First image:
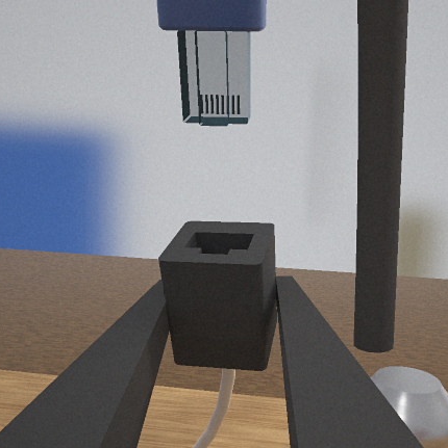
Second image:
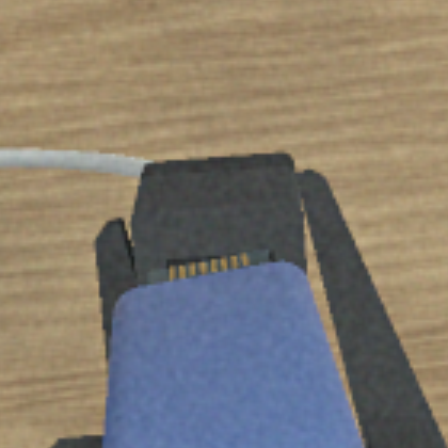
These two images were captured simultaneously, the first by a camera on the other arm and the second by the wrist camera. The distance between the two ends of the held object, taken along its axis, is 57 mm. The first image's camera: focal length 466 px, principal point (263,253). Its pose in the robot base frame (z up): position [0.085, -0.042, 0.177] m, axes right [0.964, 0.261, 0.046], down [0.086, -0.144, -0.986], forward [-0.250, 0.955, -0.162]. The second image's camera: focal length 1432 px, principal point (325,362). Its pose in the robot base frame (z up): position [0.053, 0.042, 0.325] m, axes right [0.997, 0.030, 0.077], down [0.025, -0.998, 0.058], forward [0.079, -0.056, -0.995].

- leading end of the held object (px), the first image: (217,120)
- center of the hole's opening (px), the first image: (220,240)
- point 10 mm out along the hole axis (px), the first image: (215,191)
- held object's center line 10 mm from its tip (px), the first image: (216,61)
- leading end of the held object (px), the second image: (214,292)
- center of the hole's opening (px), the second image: (223,286)
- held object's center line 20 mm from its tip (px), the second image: (223,367)
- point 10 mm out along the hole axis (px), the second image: (222,316)
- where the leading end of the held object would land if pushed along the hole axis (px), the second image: (215,230)
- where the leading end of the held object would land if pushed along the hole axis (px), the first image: (226,227)
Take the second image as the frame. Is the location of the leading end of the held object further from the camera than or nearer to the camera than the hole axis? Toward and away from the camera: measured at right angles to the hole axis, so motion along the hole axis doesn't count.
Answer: nearer
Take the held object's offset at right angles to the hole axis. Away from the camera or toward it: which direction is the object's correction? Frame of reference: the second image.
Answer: Away from the camera.
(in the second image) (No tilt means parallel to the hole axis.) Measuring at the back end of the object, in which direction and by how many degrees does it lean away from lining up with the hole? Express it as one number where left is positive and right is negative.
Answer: -3°
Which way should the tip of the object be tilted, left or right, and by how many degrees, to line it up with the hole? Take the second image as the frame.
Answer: Right, 3 degrees
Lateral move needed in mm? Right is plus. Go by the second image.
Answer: 0.9 mm
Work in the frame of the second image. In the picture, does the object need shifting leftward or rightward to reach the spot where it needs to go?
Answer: It needs shifting rightward.
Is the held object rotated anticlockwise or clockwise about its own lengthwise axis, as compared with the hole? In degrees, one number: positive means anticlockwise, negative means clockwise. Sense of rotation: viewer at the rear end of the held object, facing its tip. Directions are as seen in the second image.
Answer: 6
